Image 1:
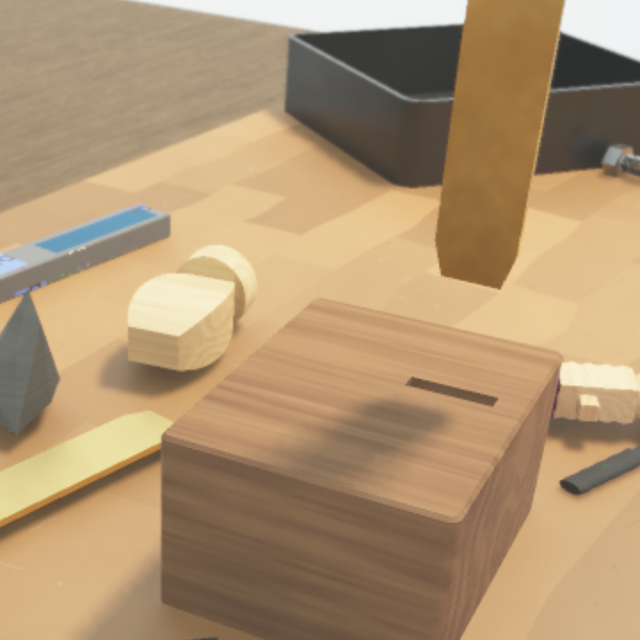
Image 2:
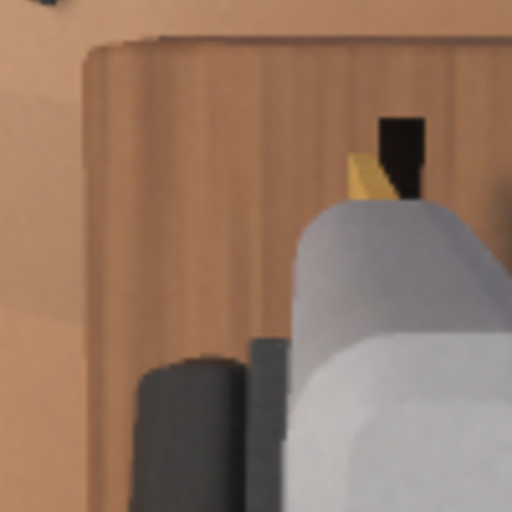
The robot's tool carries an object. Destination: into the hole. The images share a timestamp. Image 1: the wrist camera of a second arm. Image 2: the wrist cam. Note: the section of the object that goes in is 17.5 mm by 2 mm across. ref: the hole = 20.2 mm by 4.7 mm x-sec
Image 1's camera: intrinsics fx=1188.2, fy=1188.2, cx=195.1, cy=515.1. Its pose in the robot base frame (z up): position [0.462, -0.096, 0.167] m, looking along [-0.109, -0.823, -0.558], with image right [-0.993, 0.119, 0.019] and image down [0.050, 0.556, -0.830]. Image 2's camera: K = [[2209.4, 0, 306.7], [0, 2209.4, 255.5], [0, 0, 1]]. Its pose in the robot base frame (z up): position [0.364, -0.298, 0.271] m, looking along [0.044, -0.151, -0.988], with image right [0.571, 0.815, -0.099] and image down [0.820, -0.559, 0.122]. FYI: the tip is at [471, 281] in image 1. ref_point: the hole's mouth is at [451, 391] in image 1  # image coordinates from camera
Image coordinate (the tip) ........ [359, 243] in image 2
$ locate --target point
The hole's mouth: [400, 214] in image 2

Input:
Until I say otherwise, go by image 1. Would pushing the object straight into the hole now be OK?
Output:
Not yet. Swing the object's back end 6° away from the viewer, pivoting on its tip. Move the object 2.3 mm toward the viewer. Then slide it straight in.

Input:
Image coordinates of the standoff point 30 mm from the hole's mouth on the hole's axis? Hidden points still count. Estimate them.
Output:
[471, 263]

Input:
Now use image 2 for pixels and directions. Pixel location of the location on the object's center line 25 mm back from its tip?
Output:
[366, 271]

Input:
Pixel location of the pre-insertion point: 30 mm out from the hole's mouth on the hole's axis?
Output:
[381, 248]

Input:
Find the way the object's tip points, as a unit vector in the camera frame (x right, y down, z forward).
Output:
[0.00, -0.10, 1.00]

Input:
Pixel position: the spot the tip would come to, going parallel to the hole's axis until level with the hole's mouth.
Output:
[377, 215]

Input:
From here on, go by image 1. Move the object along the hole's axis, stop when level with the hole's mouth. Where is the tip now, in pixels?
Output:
[454, 387]

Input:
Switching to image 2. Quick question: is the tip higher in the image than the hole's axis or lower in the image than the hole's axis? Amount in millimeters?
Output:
0.1 mm lower

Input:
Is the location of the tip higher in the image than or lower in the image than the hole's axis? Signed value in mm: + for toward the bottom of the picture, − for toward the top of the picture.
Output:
+0.1

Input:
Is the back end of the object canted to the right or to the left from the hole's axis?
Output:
right

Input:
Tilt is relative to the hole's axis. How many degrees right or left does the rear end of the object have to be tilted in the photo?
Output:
6° left.
